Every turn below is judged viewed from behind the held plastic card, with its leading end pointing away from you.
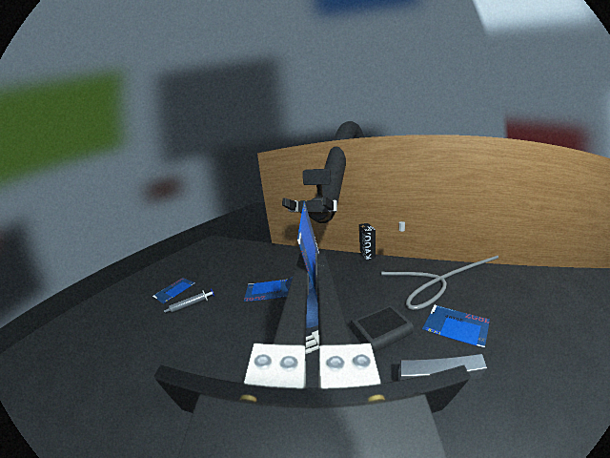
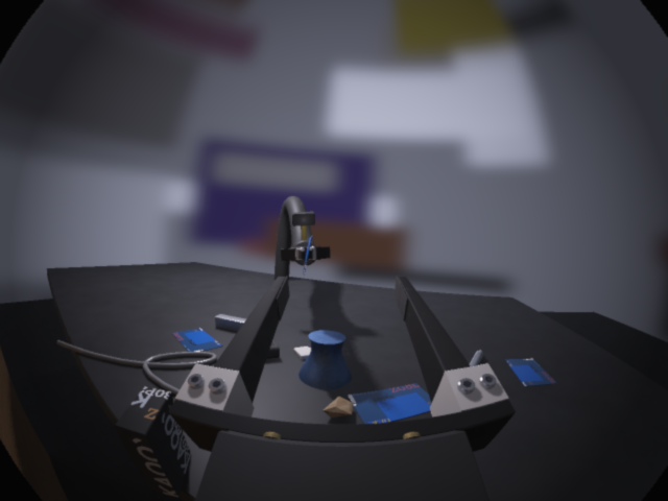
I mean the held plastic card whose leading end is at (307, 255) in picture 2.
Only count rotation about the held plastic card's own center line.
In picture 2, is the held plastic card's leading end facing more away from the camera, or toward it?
toward

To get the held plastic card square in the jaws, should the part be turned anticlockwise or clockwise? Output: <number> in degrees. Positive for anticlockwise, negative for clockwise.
-15

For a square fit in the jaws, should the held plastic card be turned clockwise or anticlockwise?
clockwise
